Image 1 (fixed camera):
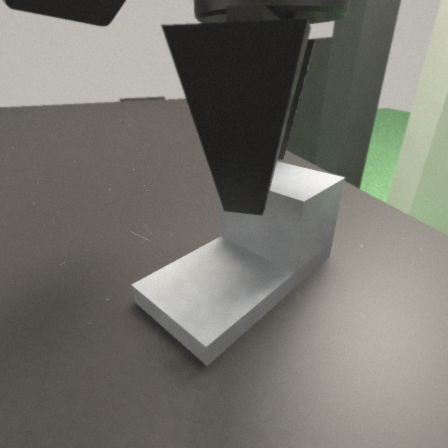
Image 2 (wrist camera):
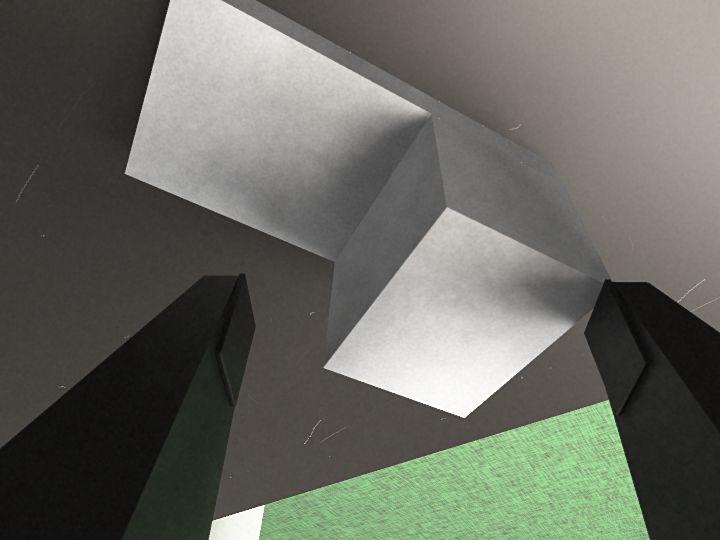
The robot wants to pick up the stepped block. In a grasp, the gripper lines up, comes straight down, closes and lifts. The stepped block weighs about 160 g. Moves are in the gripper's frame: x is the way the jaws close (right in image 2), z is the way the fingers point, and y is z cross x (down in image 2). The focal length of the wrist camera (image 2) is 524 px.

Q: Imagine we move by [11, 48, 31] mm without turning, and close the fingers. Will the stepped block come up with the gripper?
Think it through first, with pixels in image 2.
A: Open fingertips: [322, 341] and [556, 346]
Their height above the table: 24 mm
Way in: clear.
The fingers overlap it by 30 mm from their tips.
They meet a corner or a slope.
That's too steep for friction to hold.
Answer: No.
